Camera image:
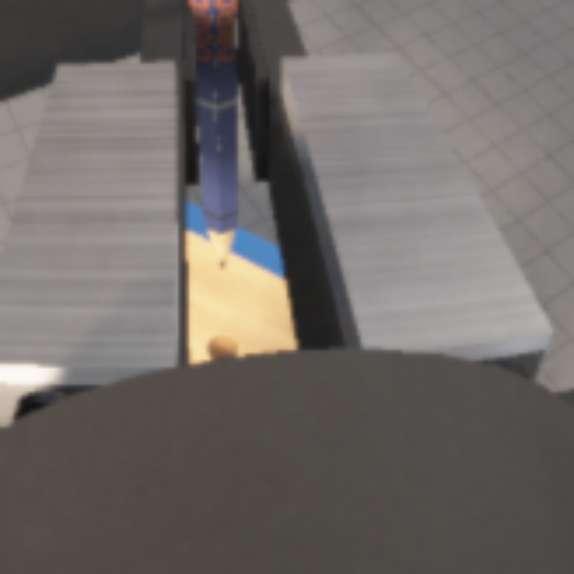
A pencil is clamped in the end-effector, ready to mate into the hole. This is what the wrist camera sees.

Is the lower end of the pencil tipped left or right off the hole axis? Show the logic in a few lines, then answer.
Lower end at (222, 267)
50 mm back along its center line: (219, 143)
If it were straight, that would be at (226, 150)
The difference has a component of 7.9 px left
At about 4.53 px/mm, that's 7.9 / 4.53 = 1.7 mm
Its back end leans asin(1.7 / 50) = 2° that way, so its lower end points right
Answer: Right
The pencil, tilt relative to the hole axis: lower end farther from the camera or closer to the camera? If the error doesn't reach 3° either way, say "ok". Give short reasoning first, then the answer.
If it were straight, the pencil would be seen about 31° from end-on
It's seen about 33° from end-on
Its back end leans 33 - 31 = 2° farther from the camera, so its lower end points closer to the camera
Answer: ok
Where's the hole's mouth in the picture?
(222, 347)
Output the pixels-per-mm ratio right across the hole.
3.1
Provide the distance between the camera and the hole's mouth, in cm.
27.1 cm
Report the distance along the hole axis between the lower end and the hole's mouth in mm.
Can't tell exactly at this size: probably 37 to 65 mm. A closer look would help.
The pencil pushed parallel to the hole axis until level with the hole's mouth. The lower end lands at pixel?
(219, 355)
